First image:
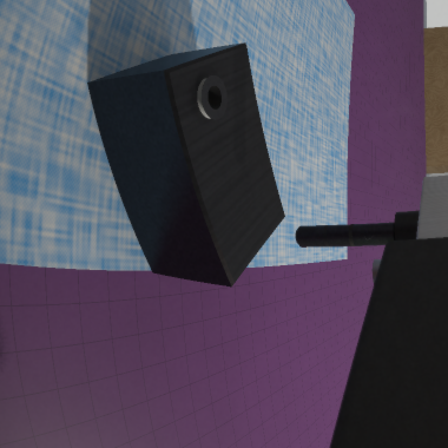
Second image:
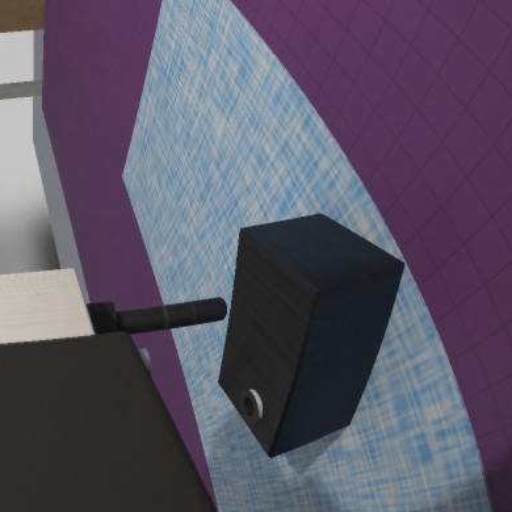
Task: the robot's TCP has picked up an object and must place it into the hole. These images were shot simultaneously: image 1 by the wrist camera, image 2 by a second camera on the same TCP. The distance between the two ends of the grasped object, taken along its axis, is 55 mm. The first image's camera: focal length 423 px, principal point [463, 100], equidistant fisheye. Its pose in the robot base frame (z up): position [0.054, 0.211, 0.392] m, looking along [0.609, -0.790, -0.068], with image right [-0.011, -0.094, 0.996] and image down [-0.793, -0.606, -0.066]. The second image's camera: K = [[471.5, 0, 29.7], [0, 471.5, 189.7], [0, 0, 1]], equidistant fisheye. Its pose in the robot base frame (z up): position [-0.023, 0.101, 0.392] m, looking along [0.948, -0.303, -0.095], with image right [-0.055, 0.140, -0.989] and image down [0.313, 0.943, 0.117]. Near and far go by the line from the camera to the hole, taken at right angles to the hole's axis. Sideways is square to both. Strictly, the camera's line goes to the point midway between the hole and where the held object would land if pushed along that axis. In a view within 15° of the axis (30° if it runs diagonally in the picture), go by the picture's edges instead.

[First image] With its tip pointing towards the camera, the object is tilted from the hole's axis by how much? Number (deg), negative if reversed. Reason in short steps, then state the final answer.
If it were straight, the object would be seen about 63° from end-on
It's seen about 67° from end-on
Its back end leans 67 - 63 = 4° farther from the camera, so its tip points closer to the camera
=> +4
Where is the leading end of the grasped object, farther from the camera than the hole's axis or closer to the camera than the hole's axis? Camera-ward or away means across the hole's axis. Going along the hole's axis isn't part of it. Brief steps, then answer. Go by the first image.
The first image: tip at [298, 236], hole at [214, 97]
The second image: tip at [224, 308], hole at [248, 406]
Let g be the gap along the axis, d the offset away from the first image's camera, and s the offset downward in the first image
s ≈ 39.3 mm
In the first image it looks 18.6 mm out along the axis: 0.79 g + 0.59 d - 0.12 s = 18.6
In the second image it looks -27.0 mm across the axis (down is positive): -0.97 d - 0.25 s = -27.0
Solving: g = 16.3 mm, d = 17.7 mm
=> Farther
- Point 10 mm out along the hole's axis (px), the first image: [243, 94]
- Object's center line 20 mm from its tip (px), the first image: [363, 234]
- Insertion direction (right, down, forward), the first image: [-1.00, 0.07, 0.07]
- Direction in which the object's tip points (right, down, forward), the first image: [-1.00, 0.09, -0.01]
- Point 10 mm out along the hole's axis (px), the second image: [222, 415]
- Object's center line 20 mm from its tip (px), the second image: [152, 319]
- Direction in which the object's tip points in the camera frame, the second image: [1.00, -0.09, 0.01]
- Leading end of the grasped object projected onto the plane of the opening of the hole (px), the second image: [273, 295]
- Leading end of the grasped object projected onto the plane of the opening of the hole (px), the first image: [252, 234]
